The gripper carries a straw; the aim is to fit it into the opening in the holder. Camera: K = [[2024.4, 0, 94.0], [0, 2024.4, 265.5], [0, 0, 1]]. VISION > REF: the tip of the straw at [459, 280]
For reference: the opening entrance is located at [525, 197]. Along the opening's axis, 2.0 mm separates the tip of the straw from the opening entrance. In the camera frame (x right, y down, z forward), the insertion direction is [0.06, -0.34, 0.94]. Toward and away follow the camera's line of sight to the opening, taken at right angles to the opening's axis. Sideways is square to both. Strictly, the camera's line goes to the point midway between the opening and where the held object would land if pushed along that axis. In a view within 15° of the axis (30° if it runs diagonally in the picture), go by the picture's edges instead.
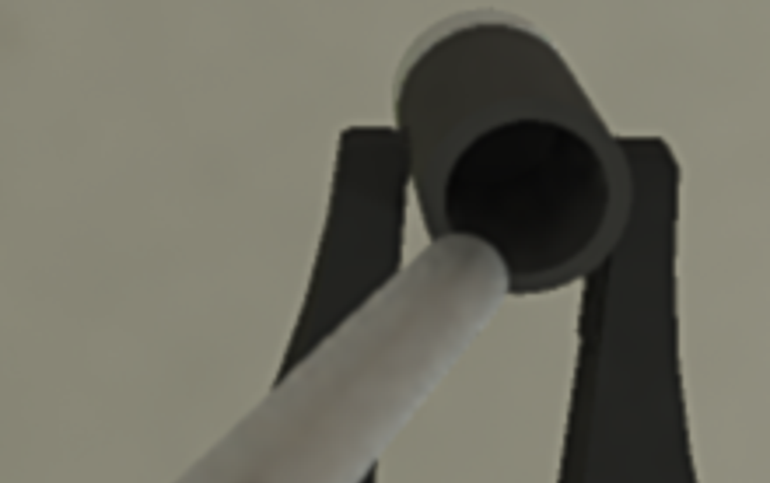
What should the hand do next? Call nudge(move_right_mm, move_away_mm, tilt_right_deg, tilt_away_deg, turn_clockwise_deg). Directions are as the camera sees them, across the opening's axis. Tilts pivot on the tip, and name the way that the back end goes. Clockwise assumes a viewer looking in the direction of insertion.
nudge(8.7, -5.0, 15, 13, 0)
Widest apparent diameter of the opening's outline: 166 px
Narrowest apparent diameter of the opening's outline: 153 px
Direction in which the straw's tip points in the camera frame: [0.37, -0.22, 0.90]
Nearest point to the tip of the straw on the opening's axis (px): [528, 204]
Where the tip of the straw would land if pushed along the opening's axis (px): [457, 273]
